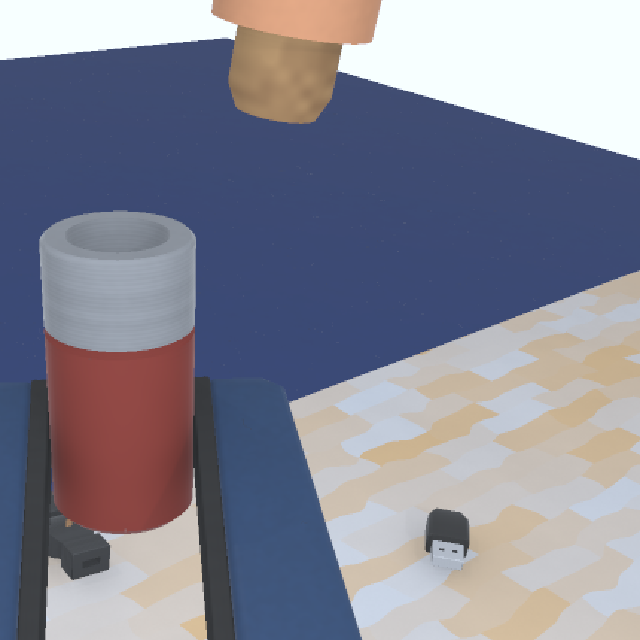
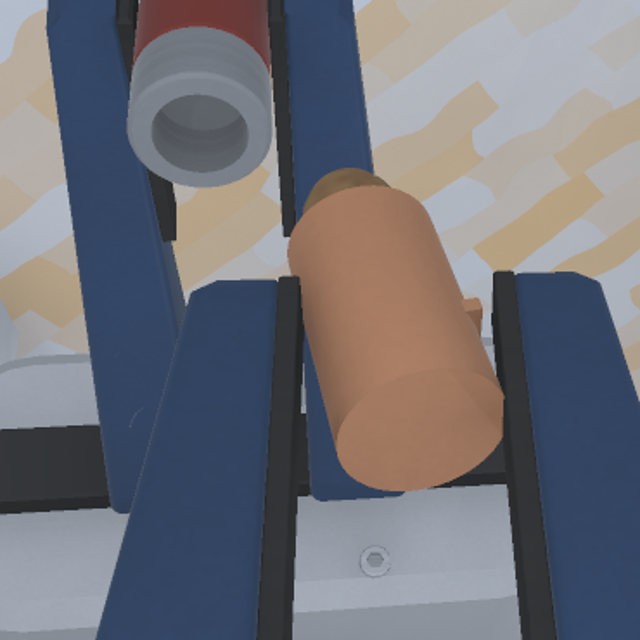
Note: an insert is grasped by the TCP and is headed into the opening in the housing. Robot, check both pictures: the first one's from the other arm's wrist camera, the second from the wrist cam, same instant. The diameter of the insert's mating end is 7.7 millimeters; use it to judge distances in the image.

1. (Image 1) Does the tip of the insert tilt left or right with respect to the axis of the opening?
Left

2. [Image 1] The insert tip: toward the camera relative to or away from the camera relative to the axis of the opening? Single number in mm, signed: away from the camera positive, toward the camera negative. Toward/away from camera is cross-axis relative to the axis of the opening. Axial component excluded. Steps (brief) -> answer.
Image 1: tip at (275, 112), opening at (117, 234)
Image 2: tip at (345, 197), opening at (200, 134)
Let g be the gap along the axis, d the offset away from image 1's camera, and s the offset to the right in image 1
s ≈ 11.8 mm
In image 1 it looks 8.7 mm out along the axis: 0.95 g + 0.32 d - 0.02 s = 8.7
In image 2 it looks 4.3 mm out along the axis: 0.59 g - 0.8 d - 0.04 s = 4.3
Solving: g = 9.1 mm, d = 0.8 mm
So: 0.8

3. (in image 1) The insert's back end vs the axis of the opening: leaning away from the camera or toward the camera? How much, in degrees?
Away, 2°
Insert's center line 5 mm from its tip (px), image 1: (288, 42)
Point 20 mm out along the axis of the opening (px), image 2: (194, 295)
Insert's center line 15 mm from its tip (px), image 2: (386, 321)
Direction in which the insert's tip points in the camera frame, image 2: [-0.27, -0.68, 0.68]
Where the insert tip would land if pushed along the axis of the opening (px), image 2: (339, 130)
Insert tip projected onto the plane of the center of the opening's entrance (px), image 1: (270, 232)

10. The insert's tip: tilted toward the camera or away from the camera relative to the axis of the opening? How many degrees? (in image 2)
Away, 1°
